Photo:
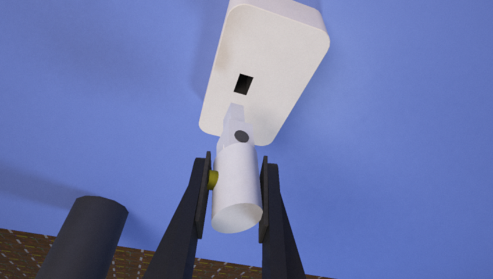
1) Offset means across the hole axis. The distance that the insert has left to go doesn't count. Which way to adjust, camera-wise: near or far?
Near.
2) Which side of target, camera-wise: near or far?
Far.
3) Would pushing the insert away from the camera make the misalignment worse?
Yes
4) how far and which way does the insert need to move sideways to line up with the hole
4.5 mm right
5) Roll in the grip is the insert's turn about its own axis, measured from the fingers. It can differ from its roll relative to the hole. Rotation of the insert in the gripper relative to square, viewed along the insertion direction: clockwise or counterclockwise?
Clockwise
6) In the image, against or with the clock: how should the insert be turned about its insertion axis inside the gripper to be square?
against the clock
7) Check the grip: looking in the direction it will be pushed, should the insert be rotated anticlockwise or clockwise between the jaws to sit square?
It should be rotated anticlockwise between the jaws.
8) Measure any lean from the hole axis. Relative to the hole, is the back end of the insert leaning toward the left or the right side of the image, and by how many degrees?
Toward the right side, 5 degrees
